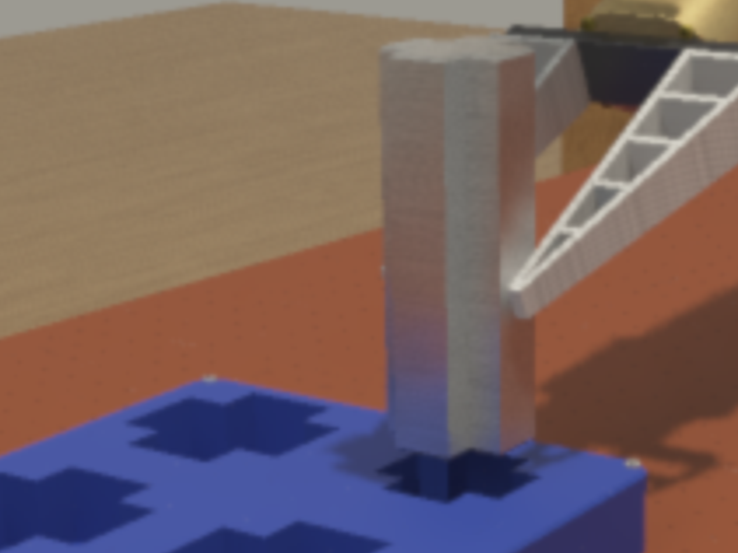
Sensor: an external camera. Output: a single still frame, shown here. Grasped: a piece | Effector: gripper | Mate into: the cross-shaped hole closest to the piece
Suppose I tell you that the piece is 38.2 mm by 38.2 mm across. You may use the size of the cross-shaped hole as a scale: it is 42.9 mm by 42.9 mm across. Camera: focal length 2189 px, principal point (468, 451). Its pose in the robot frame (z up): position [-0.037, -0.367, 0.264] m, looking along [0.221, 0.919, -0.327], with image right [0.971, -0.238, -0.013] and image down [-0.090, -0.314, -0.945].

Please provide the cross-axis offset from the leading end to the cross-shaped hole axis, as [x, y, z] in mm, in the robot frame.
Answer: [-1.0, 1.2, 0.0]

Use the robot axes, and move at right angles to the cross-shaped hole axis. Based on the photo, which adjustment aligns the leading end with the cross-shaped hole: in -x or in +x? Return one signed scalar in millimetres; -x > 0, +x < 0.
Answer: 1

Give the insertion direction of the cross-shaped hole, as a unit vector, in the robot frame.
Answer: [0.00, 0.00, -1.00]

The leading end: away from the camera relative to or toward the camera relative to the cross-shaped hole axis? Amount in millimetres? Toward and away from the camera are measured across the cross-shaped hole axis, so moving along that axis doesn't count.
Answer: Hard to tell from this view: somewhere between 6 mm toward and 7 mm away. I'd look again from closer, or from another side.

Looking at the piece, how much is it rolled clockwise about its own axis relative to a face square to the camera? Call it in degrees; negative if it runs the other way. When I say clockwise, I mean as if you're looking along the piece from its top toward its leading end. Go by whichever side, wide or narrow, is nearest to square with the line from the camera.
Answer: 34

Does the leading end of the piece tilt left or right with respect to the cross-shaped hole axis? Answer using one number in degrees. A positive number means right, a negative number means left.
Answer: 0

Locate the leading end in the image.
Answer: (461, 437)

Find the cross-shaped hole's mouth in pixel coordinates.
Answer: (457, 474)

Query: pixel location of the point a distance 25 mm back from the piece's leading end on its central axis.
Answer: (460, 352)

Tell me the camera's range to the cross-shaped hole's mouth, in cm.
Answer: 62.1 cm

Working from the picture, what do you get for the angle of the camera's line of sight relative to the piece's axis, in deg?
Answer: 72

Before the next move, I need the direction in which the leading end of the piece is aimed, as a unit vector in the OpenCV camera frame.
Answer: [0.01, 0.95, 0.32]

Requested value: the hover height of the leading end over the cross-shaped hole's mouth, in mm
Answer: 11

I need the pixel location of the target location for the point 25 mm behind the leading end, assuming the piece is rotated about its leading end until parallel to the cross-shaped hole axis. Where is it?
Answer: (459, 352)

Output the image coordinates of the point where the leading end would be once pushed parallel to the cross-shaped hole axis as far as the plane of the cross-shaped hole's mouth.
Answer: (461, 475)
